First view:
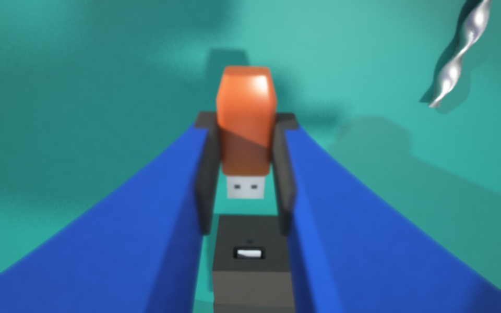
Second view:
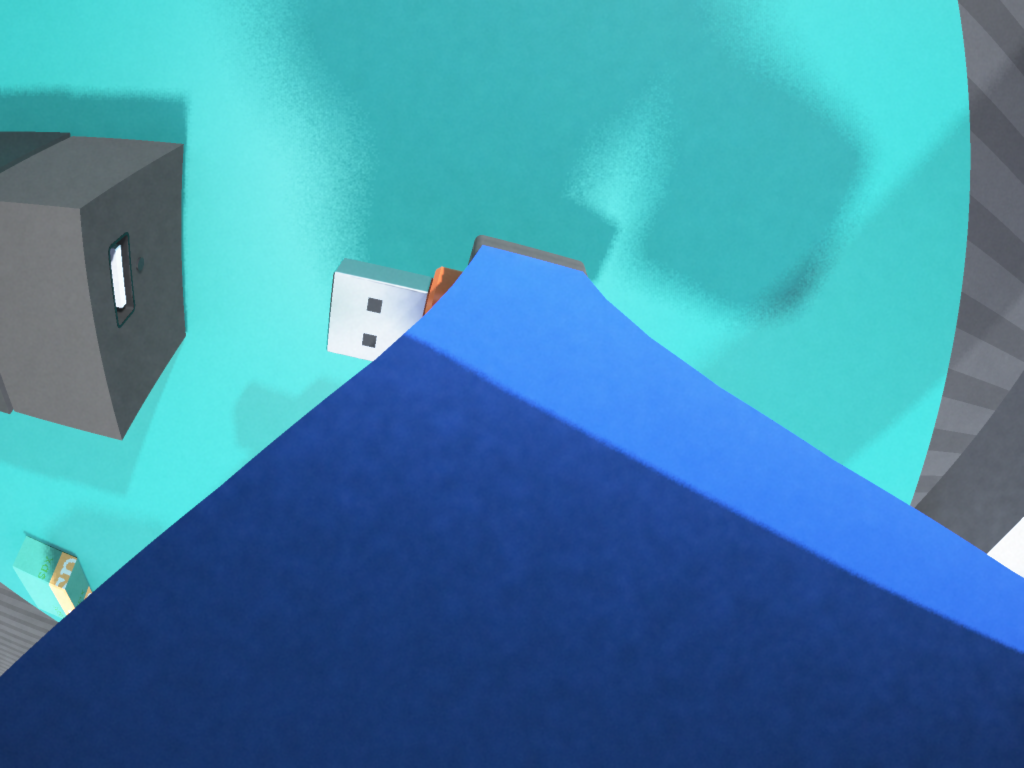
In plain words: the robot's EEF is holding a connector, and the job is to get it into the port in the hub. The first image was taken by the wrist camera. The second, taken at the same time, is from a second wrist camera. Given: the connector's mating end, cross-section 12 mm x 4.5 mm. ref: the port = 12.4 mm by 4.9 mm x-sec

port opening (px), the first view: [249, 252]
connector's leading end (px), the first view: [245, 194]
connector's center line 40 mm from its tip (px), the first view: [247, 76]
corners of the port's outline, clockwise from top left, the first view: [234, 247], [263, 247], [264, 258], [233, 257]
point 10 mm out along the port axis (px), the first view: [250, 236]
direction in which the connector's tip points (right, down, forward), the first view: [-0.02, 0.79, 0.61]
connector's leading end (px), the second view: [333, 305]
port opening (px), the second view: [122, 280]
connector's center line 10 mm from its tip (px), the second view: [407, 321]
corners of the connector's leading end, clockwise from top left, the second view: [343, 256], [334, 333], [325, 352], [333, 271]
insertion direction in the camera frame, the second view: [-0.95, -0.17, -0.26]
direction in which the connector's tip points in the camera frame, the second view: [-0.96, -0.22, -0.17]
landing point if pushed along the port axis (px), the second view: [117, 268]
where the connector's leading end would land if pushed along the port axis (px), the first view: [243, 254]
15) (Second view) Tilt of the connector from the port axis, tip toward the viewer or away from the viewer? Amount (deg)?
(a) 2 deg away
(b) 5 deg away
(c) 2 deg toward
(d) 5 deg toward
b
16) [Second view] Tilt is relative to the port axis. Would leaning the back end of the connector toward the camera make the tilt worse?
Yes
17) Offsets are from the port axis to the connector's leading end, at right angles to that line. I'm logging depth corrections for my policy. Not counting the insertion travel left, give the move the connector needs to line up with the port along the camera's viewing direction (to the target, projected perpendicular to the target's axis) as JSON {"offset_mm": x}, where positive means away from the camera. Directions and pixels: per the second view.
{"offset_mm": 2.0}
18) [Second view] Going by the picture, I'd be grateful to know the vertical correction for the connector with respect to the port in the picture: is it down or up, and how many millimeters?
Down, 1.6 mm
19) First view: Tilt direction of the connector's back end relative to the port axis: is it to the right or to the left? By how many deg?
left, 1 deg
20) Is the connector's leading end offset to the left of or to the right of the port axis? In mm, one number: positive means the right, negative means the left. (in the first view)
-2.4
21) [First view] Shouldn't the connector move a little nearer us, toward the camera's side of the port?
No
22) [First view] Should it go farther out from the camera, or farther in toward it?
Farther out from the camera, 0.9 mm.
